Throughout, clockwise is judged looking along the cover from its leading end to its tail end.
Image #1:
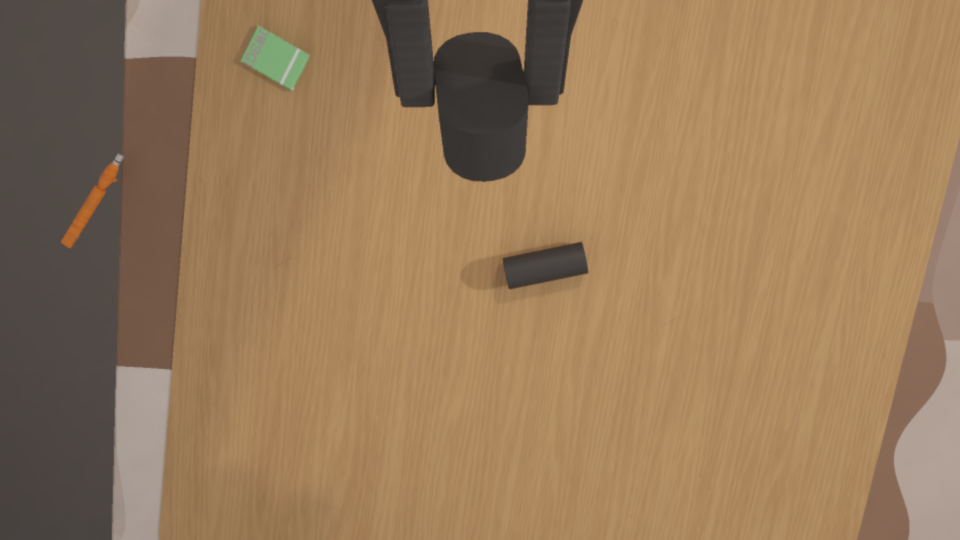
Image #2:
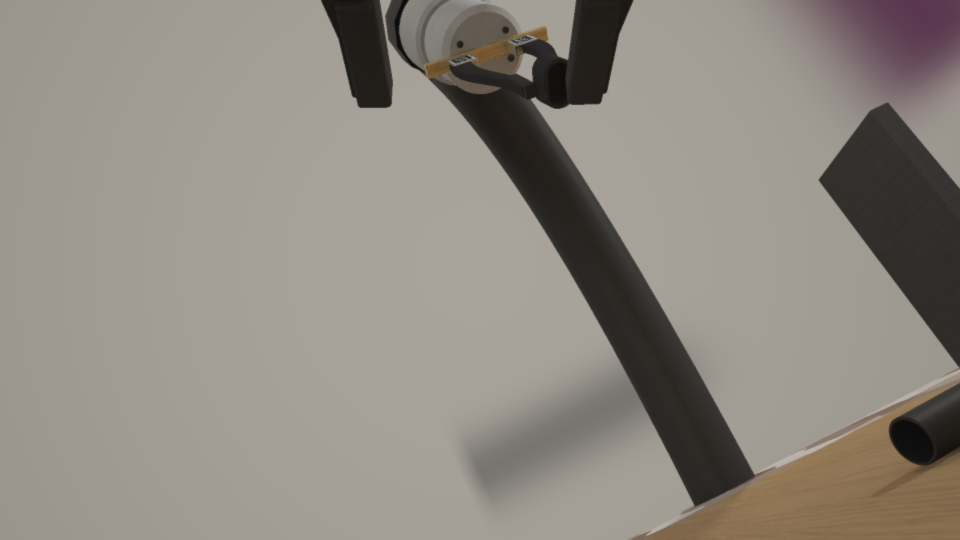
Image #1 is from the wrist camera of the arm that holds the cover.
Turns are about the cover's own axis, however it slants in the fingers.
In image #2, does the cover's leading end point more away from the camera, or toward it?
Toward
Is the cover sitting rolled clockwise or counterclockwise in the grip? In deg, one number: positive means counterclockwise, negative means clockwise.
-7
